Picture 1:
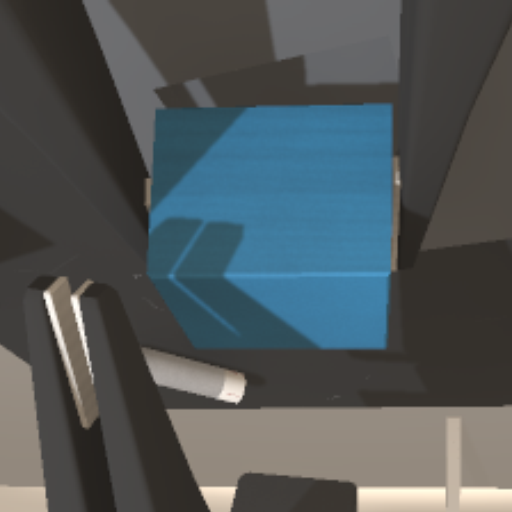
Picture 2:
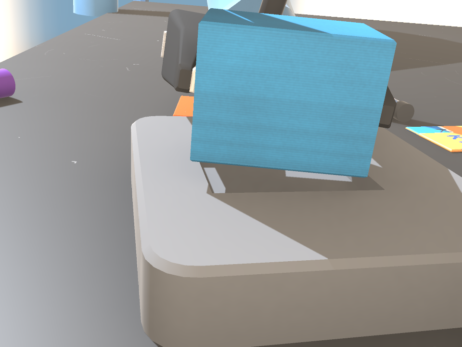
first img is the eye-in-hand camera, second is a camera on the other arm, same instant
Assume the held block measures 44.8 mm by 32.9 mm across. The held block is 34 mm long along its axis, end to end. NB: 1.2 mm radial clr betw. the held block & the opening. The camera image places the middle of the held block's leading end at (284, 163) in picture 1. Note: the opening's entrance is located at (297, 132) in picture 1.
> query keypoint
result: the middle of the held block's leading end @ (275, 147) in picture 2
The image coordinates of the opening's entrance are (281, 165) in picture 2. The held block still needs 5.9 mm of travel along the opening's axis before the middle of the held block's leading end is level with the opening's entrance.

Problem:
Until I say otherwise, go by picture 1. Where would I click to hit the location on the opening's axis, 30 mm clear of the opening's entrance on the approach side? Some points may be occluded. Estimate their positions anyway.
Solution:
(291, 265)
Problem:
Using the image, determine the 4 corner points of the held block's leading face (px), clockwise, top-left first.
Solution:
(159, 108), (389, 103), (386, 208), (202, 210)
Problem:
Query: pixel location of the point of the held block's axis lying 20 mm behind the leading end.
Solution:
(282, 252)
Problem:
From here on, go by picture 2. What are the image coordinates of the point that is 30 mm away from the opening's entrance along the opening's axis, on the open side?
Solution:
(294, 61)
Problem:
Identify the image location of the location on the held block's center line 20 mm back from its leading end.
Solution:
(284, 77)
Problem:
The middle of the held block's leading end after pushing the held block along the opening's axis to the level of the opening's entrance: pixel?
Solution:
(272, 167)
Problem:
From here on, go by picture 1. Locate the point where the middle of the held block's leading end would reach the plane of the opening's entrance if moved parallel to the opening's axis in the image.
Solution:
(285, 138)
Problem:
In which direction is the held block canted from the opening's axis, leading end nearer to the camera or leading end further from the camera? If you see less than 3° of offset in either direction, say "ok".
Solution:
ok
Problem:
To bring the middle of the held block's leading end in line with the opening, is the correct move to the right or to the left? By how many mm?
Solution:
2.4 mm right
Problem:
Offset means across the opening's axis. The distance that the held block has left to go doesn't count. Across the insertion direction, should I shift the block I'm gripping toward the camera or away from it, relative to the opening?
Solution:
I should shift it toward the camera.
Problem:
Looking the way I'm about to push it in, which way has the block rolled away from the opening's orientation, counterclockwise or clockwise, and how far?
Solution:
Clockwise, 13.6°.
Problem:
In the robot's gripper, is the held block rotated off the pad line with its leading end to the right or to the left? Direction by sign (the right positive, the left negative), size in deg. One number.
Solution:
4.5
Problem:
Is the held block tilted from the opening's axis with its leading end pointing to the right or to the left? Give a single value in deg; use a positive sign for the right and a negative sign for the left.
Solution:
-0.9
